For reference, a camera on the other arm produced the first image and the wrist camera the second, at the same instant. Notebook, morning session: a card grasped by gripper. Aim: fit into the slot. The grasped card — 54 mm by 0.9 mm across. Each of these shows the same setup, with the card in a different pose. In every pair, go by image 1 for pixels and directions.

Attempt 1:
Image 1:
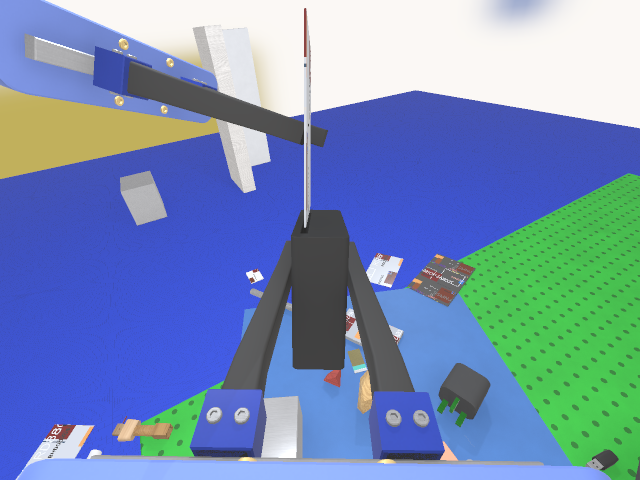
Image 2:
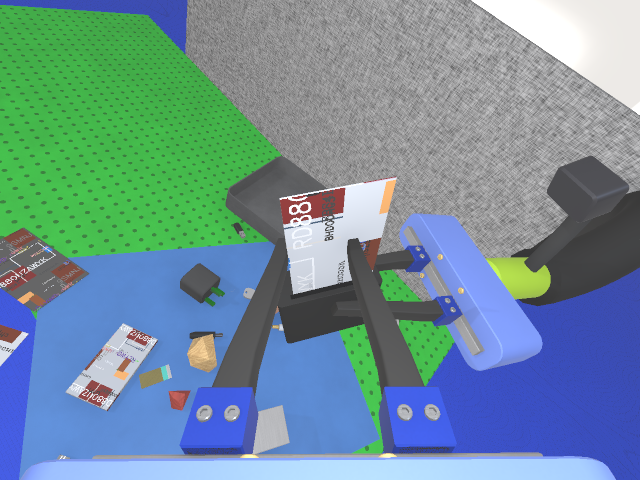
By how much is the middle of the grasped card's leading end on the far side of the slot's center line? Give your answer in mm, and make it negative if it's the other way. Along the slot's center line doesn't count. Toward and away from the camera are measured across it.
-1
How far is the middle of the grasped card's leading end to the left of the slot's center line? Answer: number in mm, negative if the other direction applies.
0

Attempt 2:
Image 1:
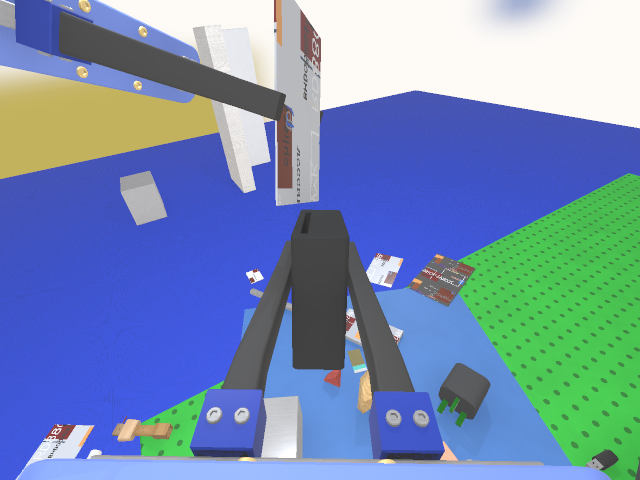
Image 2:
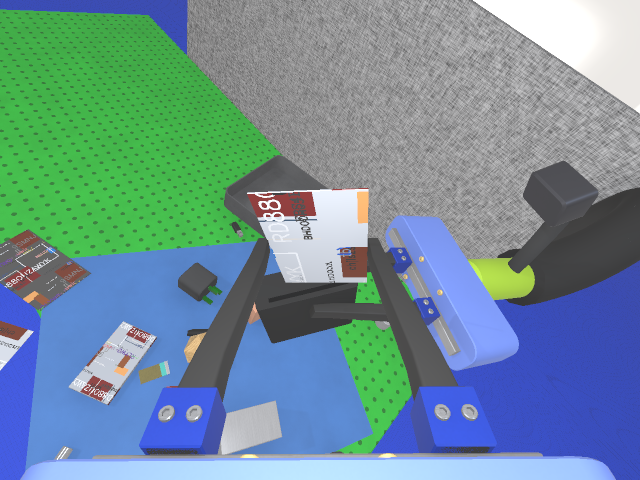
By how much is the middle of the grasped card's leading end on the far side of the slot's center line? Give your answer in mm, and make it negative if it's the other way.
-11
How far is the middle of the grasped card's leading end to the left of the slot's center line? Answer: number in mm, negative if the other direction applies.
3
